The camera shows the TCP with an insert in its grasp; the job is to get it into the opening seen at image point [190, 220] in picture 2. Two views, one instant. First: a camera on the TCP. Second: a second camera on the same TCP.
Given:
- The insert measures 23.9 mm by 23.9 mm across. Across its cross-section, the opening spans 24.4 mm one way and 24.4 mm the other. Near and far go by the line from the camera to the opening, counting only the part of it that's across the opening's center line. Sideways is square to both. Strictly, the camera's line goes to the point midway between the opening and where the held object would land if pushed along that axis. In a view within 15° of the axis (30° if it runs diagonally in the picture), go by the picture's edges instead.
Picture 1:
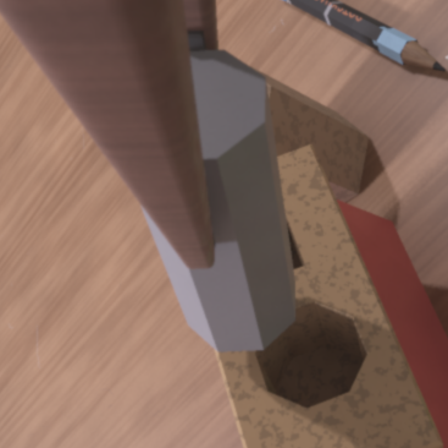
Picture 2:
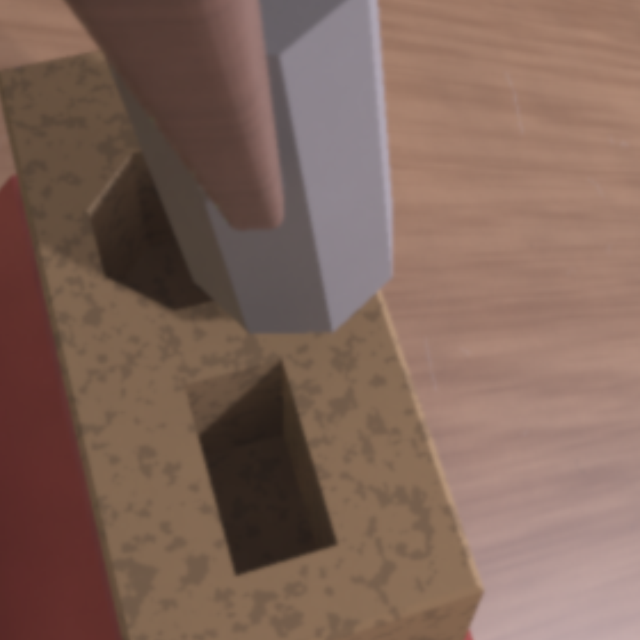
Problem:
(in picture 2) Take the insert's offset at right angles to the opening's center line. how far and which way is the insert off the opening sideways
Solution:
13 mm right
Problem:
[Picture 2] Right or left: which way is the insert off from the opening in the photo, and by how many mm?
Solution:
Right, 13 mm
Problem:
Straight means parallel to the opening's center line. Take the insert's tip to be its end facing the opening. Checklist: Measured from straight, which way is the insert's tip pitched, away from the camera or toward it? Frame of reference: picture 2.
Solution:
The tip is pitched 4° away from the camera.
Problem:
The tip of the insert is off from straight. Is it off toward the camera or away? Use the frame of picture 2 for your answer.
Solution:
away
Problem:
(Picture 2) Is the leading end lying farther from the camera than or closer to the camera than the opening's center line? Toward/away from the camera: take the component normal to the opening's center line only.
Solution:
Closer
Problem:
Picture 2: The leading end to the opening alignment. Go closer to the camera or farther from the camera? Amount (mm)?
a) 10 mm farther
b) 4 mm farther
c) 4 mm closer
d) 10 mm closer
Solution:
a
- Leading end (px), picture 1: [242, 303]
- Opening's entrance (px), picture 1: [311, 353]
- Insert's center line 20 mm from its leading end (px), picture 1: [229, 253]
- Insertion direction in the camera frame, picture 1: [0.11, 0.48, 0.87]
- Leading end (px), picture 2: [294, 242]
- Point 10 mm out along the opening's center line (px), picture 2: [185, 181]
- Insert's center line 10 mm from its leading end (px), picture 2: [286, 206]
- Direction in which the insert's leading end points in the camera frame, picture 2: [-0.05, 0.43, 0.90]
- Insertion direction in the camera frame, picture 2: [-0.14, 0.49, 0.86]
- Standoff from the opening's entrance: 11 mm
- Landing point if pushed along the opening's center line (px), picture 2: [294, 282]
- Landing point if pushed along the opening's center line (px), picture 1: [252, 323]
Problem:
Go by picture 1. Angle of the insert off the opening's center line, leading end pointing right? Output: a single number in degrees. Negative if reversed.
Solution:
-6
